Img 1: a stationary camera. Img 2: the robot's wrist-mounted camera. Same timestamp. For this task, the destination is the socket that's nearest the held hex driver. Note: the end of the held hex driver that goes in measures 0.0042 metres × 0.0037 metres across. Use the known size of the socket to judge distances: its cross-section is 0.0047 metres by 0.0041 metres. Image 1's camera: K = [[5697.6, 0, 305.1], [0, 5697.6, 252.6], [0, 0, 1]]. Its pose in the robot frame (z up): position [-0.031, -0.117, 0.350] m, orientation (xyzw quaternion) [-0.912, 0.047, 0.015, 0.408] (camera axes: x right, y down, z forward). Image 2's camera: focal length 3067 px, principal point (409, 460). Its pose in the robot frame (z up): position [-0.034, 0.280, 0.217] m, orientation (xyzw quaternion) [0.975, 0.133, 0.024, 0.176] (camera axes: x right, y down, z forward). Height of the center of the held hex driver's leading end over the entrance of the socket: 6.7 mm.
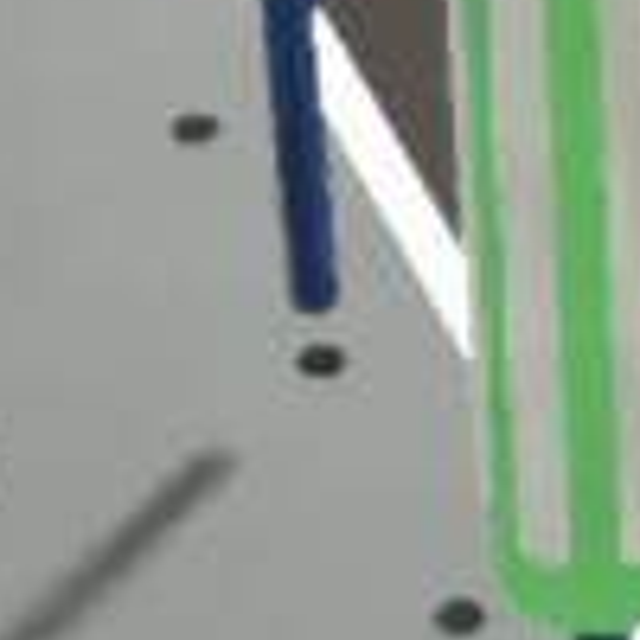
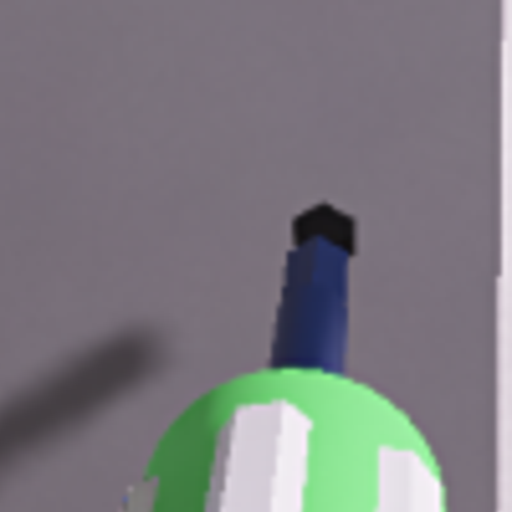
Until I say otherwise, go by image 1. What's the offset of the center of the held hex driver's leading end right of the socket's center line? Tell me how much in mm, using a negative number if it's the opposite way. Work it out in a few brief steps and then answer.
Tip at (314, 302), socket at (321, 361)
Gap along the axis ≈ 6.7 mm
Pushed straight in, it lands at (319, 362)
Its miss has a component of 2.0 px left
Scale that way ≈ 12.16 px/mm
Offset = 2.0 / 12.16 = 0.2 mm
Final answer: -0.2

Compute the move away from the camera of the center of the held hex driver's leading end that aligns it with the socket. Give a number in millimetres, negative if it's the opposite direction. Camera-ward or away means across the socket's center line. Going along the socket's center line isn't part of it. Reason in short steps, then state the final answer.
Image 1: tip at (314, 302), socket at (321, 361)
Image 2: tip at (317, 267), socket at (323, 237)
Let g be the gap along the axis, d the offset away from image 1's camera, and s the offset to the right in image 1
s ≈ -0.2 mm
In image 1 it looks 4.9 mm out along the axis: 0.73 g + 0.68 d = 4.9
In image 2 it looks 1.9 mm out along the axis: 0.28 g - 0.94 d + 0.18 s = 1.9
Solving: g = 6.8 mm, d = 0.0 mm
Final answer: 0.0

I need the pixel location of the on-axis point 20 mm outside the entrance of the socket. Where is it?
(305, 179)

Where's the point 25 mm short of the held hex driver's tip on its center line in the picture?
(293, 67)

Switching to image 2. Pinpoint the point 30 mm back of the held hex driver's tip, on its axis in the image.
(300, 435)

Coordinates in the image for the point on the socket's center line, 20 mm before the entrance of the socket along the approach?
(314, 335)

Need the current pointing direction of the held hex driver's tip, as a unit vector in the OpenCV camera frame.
[0.00, -0.35, 0.94]

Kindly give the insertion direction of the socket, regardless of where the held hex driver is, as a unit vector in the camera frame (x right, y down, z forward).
[0.00, -0.35, 0.94]

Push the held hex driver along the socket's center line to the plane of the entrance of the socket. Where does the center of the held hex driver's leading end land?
(321, 237)
